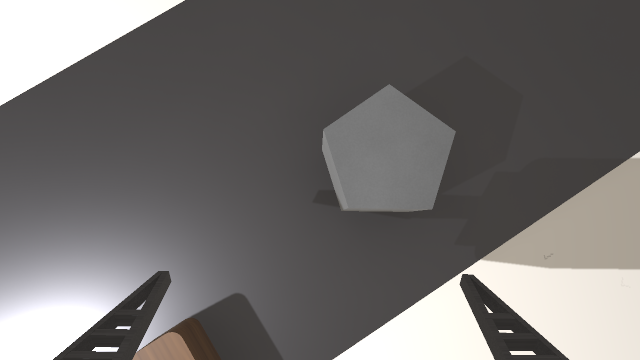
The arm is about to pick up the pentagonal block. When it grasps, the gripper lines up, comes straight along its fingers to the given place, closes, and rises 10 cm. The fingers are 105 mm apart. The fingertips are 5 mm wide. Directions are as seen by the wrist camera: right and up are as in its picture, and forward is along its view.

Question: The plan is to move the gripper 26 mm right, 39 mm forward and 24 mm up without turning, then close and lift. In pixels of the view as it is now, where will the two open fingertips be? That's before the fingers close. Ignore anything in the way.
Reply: (260, 202) and (482, 205)

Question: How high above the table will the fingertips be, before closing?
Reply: 16 mm

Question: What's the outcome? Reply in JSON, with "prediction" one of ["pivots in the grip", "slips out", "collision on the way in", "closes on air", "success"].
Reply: {"prediction": "success"}

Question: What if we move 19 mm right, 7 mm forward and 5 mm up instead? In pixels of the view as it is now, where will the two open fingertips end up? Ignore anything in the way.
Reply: (228, 258) and (504, 261)
